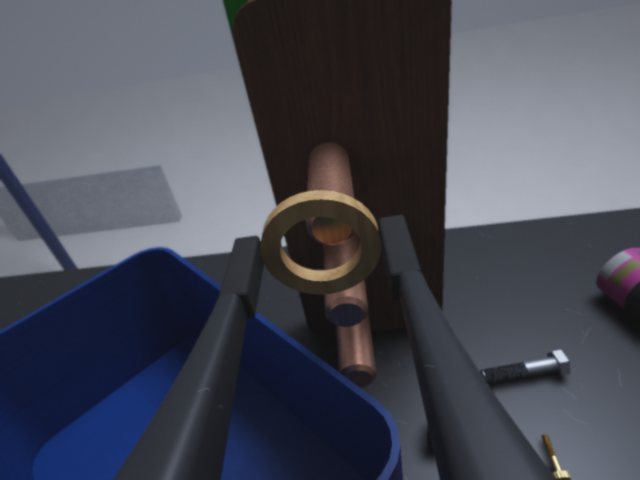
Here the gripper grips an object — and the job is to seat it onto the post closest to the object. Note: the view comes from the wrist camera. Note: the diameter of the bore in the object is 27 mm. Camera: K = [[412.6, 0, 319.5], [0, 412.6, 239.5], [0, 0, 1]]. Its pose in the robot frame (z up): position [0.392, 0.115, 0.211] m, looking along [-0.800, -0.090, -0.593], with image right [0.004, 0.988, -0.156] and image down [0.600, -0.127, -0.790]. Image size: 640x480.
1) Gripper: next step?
Move the object 4 mm to the right. Then guide it straight on.
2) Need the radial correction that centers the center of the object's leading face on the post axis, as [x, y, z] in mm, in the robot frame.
[0.0, 3.9, -1.4]
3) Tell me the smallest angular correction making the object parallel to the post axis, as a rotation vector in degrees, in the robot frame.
[0, 0, 0]
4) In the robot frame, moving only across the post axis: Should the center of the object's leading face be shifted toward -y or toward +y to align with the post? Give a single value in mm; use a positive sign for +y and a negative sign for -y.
4
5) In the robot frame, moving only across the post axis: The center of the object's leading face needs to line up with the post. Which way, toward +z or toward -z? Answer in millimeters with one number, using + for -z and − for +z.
1
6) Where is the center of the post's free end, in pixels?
[331, 227]
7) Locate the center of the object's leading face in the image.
[320, 240]
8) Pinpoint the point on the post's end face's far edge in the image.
[332, 243]
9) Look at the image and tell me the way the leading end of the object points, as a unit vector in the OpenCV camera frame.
[0.00, -0.60, 0.80]
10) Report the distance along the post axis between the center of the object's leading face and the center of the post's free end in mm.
9 mm
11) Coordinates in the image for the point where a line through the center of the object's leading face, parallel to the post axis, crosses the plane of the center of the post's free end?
[320, 225]
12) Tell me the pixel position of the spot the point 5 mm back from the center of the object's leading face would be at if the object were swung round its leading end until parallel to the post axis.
[320, 249]
